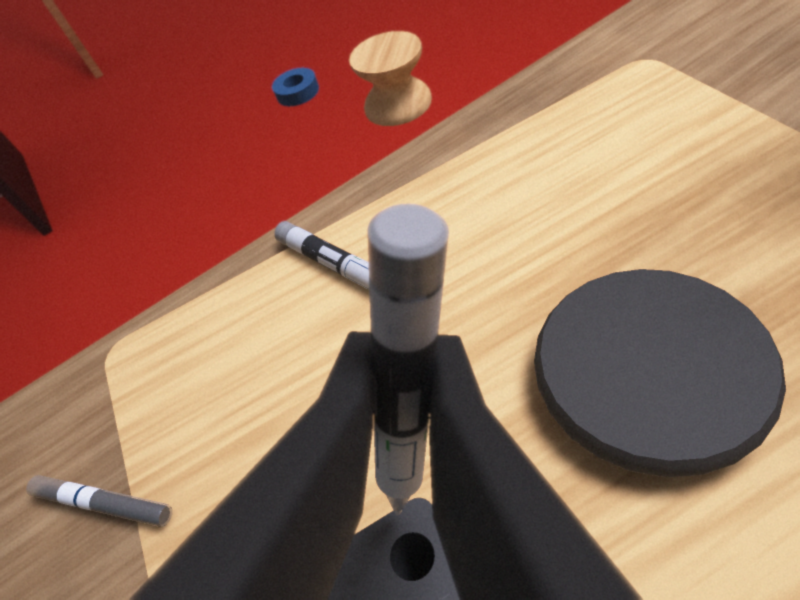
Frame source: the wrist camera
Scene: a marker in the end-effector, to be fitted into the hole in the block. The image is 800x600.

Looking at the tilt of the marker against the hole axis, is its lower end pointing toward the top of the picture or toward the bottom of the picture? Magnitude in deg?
Down, 5°
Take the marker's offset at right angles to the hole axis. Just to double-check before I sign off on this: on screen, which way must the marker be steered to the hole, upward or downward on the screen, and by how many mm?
Downward, 9.8 mm
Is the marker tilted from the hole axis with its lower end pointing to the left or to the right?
Left
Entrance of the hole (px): (412, 556)
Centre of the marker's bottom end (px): (397, 513)
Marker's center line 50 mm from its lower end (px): (401, 415)
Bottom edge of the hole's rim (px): (412, 581)
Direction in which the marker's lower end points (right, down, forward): [-0.01, 0.68, 0.73]
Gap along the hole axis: 4.3 mm
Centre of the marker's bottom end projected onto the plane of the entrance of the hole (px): (400, 518)
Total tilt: 14°
